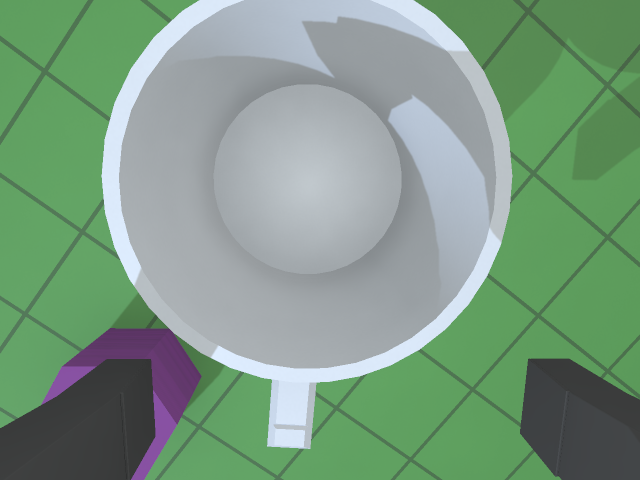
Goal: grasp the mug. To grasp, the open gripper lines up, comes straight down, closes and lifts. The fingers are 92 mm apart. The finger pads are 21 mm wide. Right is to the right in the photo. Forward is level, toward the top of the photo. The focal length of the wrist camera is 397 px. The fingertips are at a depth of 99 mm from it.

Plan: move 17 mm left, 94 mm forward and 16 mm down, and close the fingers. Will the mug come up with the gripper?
No

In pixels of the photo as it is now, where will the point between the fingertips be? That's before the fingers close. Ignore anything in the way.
(268, 12)

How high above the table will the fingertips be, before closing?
69 mm

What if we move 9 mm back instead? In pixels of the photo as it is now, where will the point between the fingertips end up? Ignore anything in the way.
(342, 431)
